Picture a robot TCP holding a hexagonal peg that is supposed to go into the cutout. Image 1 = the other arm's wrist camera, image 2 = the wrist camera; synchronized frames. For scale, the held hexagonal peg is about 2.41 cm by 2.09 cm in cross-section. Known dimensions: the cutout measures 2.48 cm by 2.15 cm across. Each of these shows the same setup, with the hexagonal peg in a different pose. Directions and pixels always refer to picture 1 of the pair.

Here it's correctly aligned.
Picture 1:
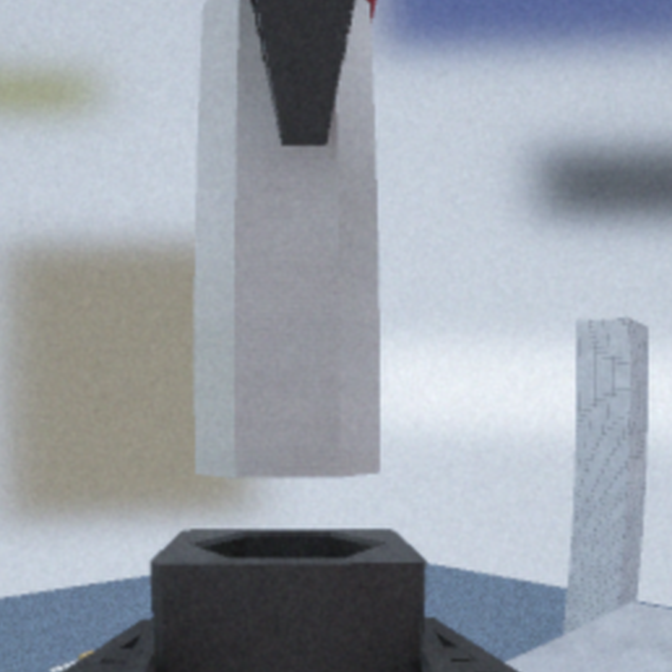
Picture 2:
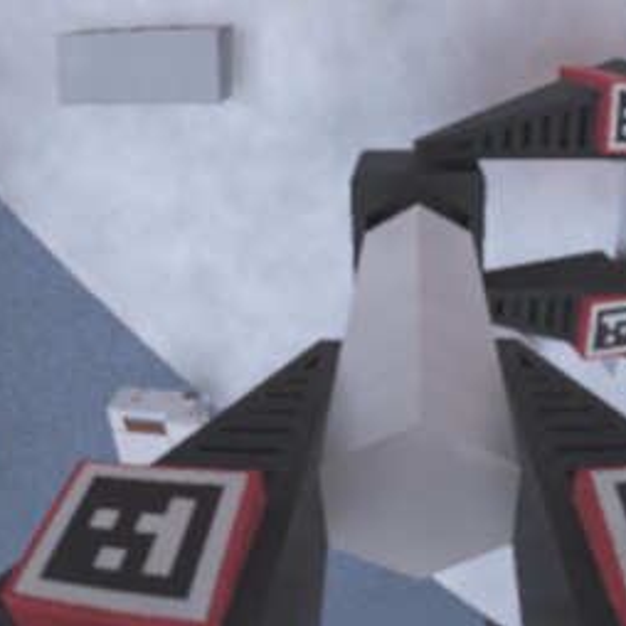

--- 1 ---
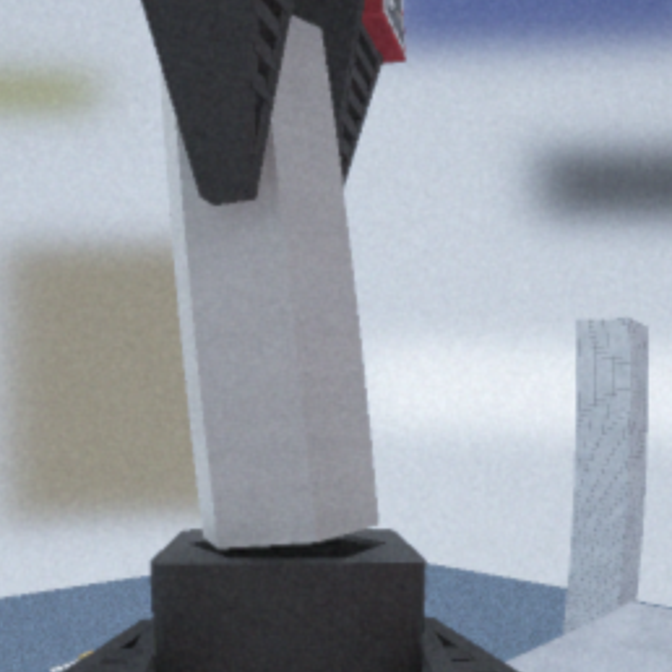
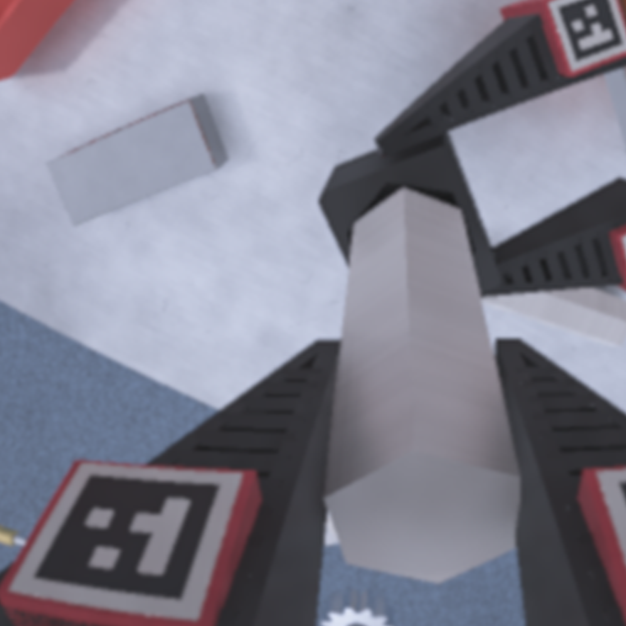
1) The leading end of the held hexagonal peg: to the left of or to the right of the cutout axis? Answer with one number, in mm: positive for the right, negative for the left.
0
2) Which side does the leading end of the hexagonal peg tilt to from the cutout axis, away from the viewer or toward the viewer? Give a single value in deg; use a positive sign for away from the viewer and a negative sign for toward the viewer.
-0.2
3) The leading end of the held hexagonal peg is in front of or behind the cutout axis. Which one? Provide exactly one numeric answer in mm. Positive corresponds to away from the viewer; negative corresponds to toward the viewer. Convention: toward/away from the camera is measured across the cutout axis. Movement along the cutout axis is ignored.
0
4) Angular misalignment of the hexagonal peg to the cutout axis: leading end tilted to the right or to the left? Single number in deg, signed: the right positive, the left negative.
5.7
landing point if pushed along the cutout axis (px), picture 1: (288, 543)

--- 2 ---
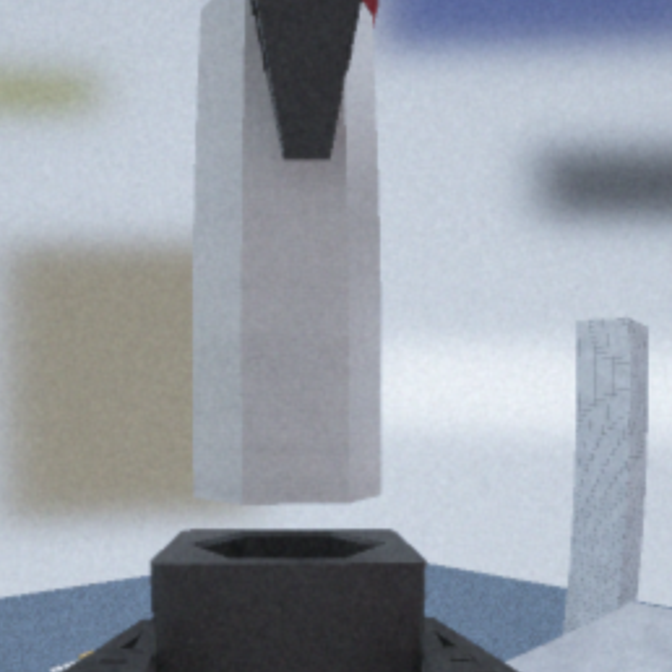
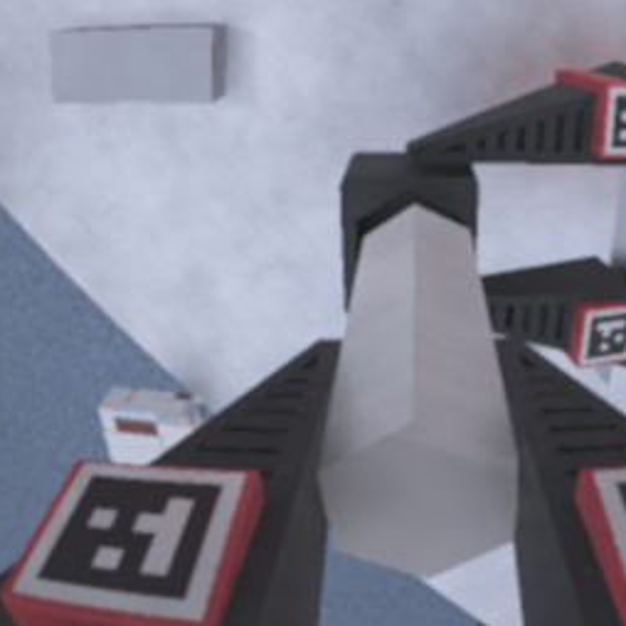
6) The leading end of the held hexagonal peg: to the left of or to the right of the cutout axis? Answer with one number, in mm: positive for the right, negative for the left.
0
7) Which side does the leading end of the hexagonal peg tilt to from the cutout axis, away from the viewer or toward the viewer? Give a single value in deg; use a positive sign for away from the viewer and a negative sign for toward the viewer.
0.0
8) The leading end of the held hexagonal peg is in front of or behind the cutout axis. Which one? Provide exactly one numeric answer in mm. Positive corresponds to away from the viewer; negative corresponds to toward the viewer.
-2
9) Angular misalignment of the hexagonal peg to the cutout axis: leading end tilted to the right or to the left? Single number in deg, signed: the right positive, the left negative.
0.0
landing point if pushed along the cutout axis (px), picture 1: (288, 545)

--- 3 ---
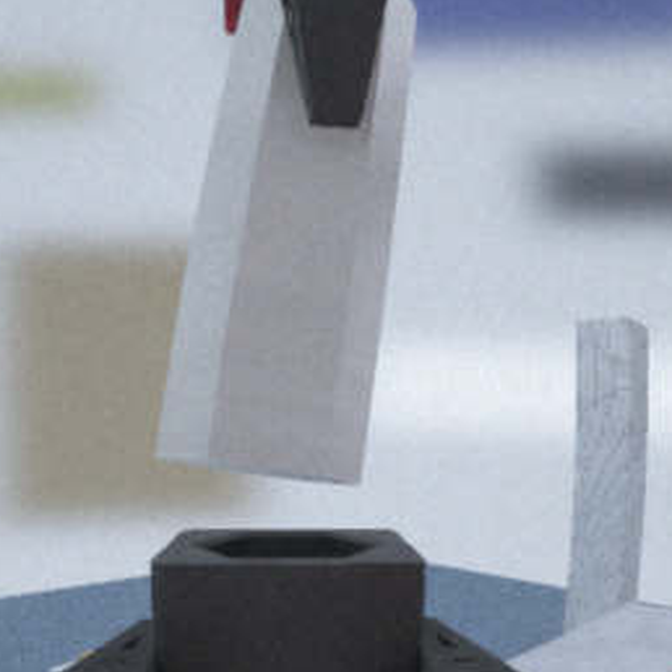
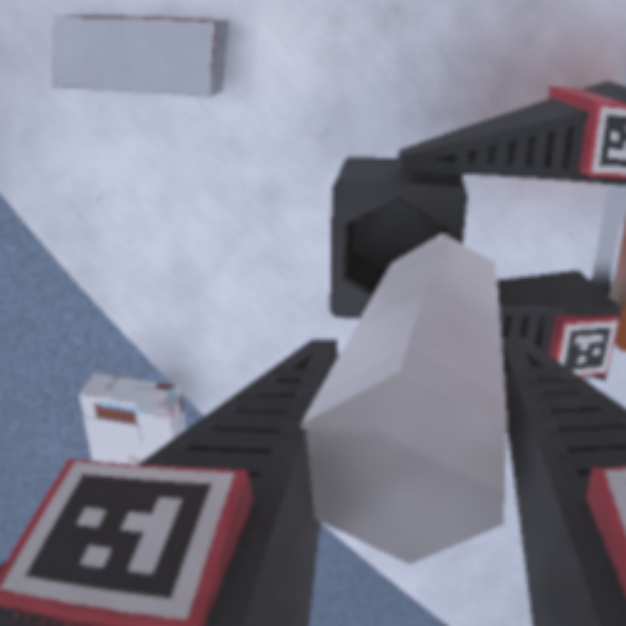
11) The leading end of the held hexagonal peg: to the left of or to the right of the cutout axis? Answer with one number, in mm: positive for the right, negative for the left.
-4
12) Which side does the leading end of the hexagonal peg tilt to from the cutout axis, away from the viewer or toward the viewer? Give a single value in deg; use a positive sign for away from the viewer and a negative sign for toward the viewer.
-6.1
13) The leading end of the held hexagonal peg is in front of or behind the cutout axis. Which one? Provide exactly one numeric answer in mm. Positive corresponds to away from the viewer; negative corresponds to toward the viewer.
-10
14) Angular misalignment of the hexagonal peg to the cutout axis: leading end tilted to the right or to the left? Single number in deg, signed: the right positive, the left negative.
-8.4
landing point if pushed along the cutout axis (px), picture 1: (259, 557)

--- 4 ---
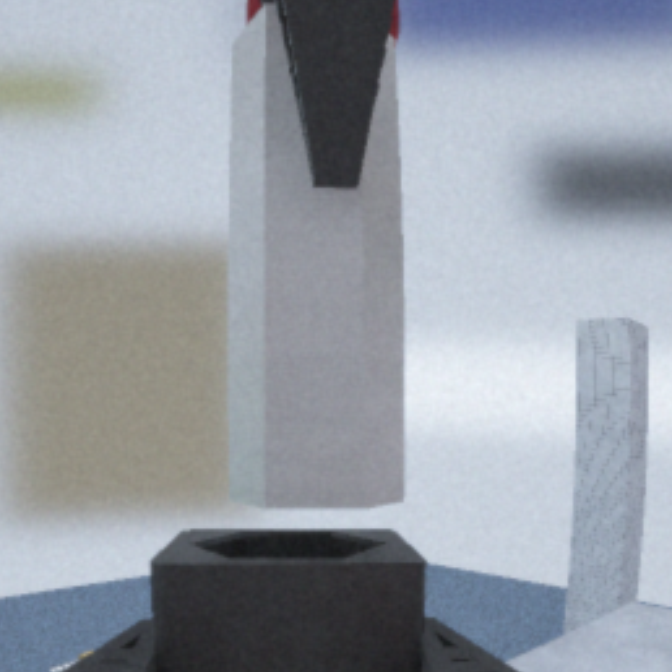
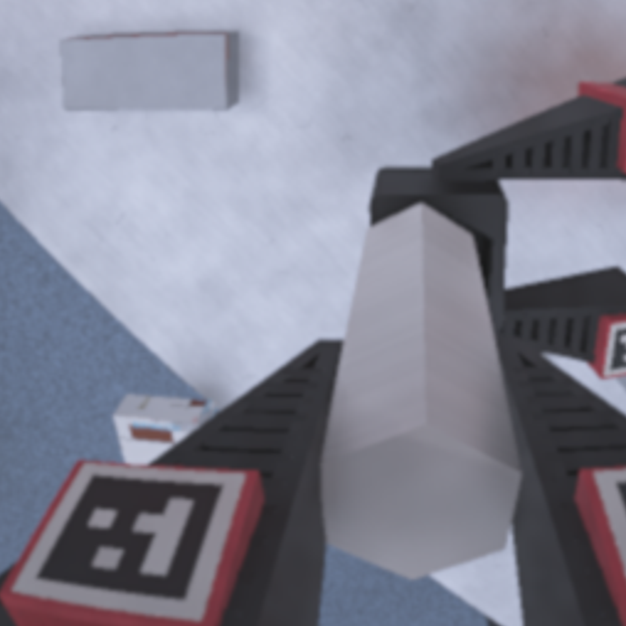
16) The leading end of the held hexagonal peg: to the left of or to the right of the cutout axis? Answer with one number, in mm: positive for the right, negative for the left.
4
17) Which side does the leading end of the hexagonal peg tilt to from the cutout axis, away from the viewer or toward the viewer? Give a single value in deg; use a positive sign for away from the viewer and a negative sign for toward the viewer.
0.0
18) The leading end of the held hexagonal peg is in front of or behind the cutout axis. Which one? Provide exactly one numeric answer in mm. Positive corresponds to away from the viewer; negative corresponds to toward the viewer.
5
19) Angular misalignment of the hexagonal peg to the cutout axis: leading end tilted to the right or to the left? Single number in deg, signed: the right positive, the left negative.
0.0
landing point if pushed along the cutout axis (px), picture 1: (316, 538)
